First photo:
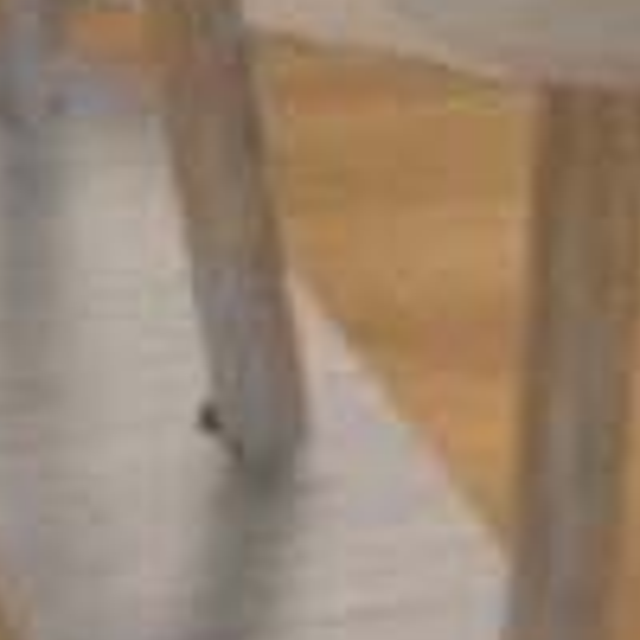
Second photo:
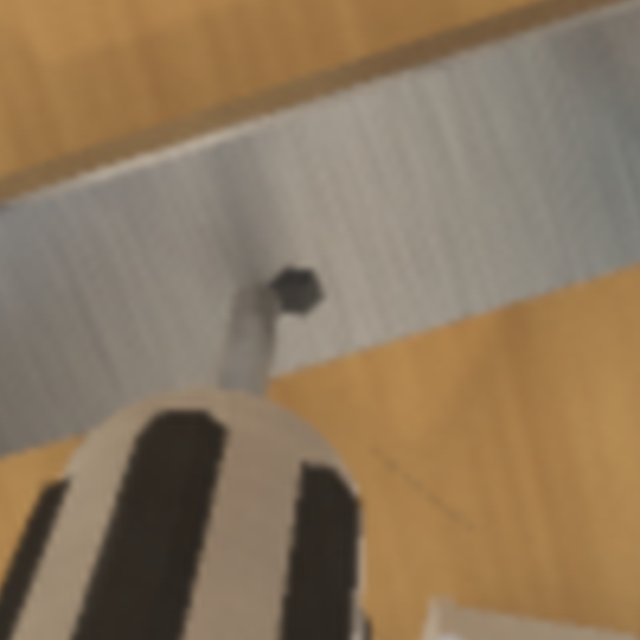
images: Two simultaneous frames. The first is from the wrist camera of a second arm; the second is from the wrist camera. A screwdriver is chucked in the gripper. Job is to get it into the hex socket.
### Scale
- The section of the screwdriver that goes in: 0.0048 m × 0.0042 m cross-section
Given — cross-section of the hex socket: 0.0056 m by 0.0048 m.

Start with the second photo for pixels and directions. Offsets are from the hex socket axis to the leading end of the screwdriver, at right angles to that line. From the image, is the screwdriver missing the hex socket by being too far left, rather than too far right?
Yes

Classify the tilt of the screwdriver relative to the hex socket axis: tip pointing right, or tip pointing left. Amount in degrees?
4° right

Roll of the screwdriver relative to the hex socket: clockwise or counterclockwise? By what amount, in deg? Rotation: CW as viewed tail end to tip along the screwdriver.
Can't tell exactly from this view: probably between 24° clockwise and 5° counterclockwise. I'd look again from closer, or from another side.

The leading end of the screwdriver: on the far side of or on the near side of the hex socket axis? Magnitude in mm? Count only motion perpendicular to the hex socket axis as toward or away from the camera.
1.0 mm to the far side

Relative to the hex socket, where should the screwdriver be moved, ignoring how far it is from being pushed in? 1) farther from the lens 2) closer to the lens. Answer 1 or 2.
2

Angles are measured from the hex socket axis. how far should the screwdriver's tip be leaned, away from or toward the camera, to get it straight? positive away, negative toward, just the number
-10°
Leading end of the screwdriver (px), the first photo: [267, 445]
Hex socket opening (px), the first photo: [244, 419]
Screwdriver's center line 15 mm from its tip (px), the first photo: [226, 204]
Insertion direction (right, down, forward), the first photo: [0.05, 0.87, 0.49]
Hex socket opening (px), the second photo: [295, 291]
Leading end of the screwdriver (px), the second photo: [258, 304]
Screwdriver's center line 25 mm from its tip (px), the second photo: [237, 403]
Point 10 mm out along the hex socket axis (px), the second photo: [297, 344]
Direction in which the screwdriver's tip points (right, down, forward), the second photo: [0.12, -0.27, 0.95]
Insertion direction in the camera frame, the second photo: [0.05, -0.43, 0.90]
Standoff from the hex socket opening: 0.5 mm
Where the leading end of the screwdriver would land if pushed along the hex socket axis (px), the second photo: [258, 301]
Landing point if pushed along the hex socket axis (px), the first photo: [267, 453]

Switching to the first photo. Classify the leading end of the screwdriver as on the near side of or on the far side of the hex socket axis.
Near side

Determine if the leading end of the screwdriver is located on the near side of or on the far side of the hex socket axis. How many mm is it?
3.4 mm to the near side
